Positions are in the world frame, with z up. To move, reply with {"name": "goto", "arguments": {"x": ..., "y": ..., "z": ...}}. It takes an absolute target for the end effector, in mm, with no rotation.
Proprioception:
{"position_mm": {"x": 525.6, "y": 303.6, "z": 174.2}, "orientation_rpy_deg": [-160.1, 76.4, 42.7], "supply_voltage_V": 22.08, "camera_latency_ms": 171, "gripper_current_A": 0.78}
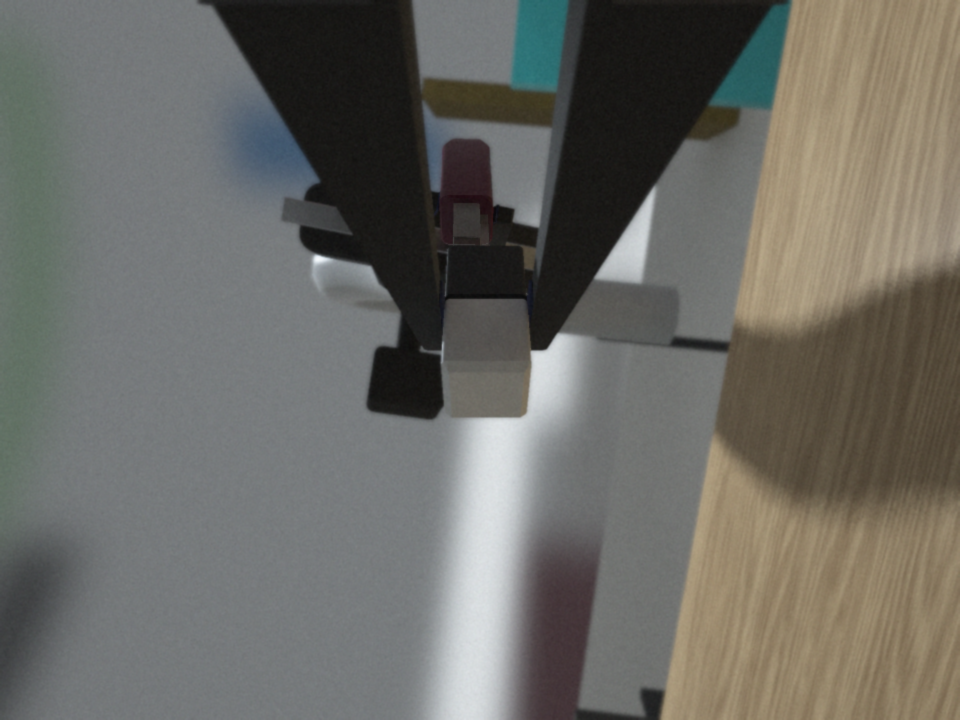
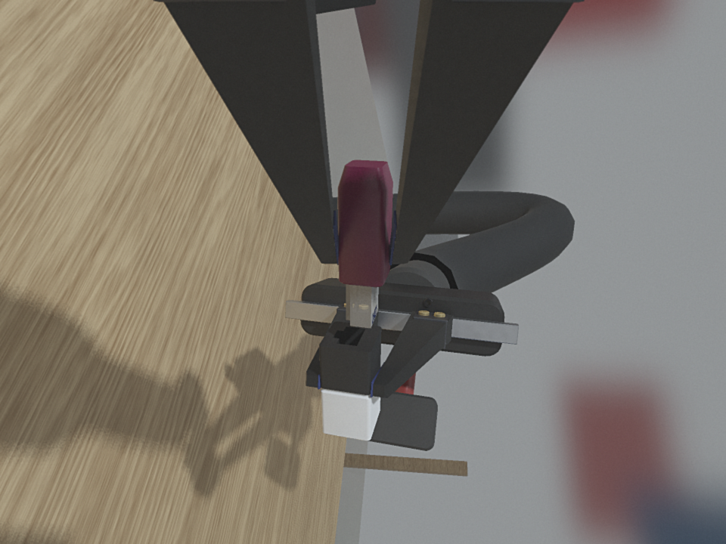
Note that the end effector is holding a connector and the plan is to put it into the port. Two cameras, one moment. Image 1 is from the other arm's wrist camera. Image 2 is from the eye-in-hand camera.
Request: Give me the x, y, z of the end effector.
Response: {"x": 525.6, "y": 303.6, "z": 174.2}
